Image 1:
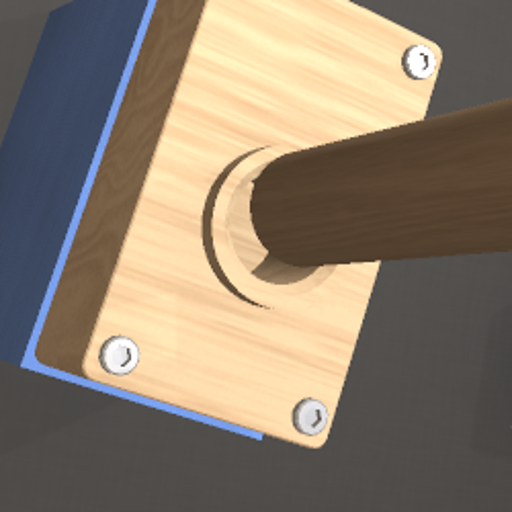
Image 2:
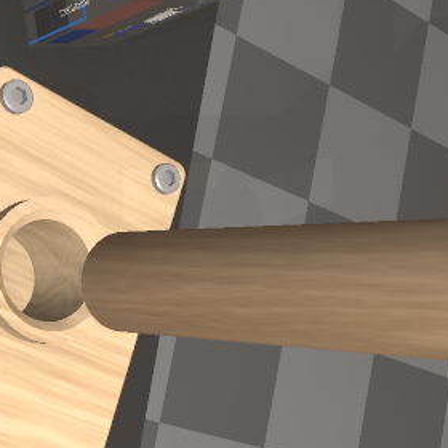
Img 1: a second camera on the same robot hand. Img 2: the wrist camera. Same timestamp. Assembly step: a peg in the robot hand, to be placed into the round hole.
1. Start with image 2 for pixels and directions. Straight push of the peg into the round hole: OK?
Not yet. Swing the peg's back end 4° toward the top of the picture, pivoting on its tip. Shift the peg 4 mm toward the top of the picture and 5 mm to the near side. Then slide it straight in.
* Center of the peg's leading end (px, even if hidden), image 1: [297, 209]
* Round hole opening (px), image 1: [287, 227]
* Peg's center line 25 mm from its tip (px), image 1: [369, 198]
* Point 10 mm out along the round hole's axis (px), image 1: [312, 227]
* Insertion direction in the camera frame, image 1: [-0.48, 0.03, 0.88]
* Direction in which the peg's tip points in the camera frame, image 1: [-0.48, 0.09, 0.87]
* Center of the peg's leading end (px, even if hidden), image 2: [119, 281]
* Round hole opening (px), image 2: [53, 269]
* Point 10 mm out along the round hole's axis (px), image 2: [78, 266]
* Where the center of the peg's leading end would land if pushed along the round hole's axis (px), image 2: [78, 285]
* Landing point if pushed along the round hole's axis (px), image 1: [258, 210]
